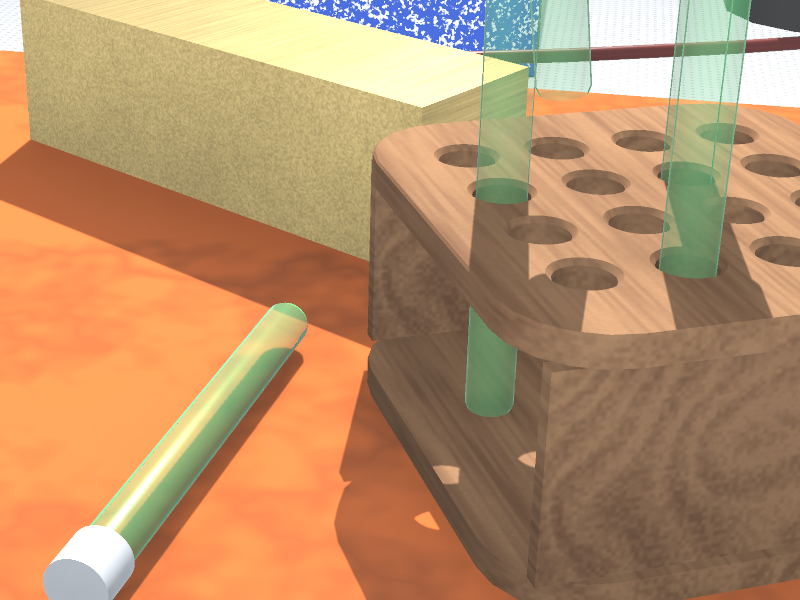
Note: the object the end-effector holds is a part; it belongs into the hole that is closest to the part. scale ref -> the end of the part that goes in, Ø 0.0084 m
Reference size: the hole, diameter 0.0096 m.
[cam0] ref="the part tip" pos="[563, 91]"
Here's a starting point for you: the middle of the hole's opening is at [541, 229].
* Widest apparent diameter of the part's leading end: 51 px
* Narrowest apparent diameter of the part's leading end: 18 px
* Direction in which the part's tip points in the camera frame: [0.09, 0.88, 0.46]
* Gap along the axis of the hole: 21.0 mm
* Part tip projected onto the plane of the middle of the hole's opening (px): [553, 222]
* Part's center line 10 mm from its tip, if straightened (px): [569, 26]
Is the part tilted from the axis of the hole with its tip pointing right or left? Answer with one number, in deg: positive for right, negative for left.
+7
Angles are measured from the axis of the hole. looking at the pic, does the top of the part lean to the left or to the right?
left
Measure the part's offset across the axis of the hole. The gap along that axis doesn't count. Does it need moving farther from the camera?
No.
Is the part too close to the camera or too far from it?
Too far
